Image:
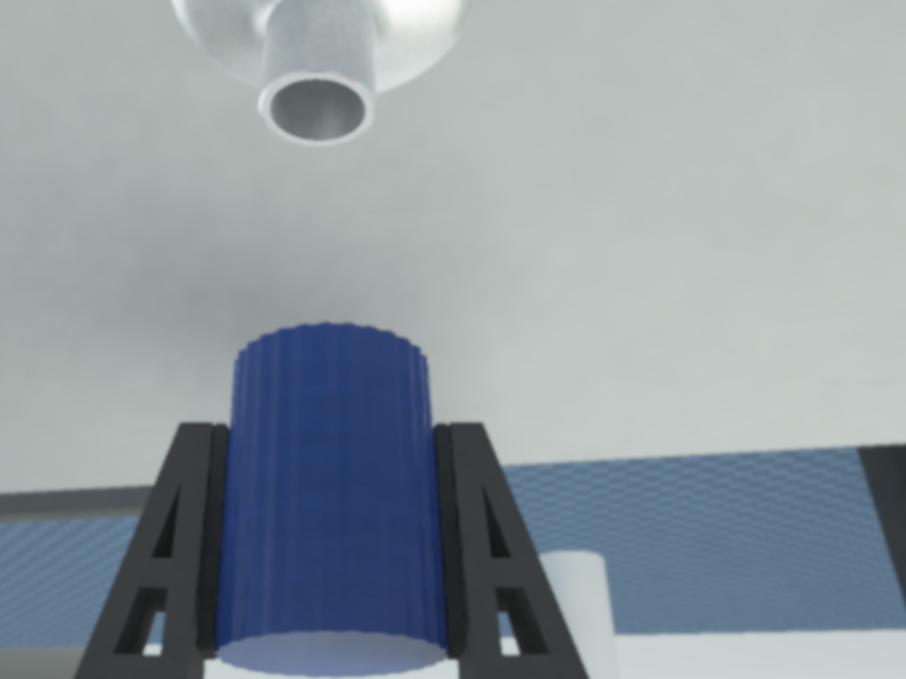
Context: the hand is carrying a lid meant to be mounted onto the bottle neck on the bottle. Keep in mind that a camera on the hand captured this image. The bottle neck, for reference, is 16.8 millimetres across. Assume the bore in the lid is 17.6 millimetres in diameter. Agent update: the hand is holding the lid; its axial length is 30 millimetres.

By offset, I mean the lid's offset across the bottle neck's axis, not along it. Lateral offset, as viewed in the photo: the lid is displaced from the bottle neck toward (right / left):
Right

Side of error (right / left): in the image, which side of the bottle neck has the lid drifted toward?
Right

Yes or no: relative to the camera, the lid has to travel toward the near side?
No

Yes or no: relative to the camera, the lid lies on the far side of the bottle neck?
No
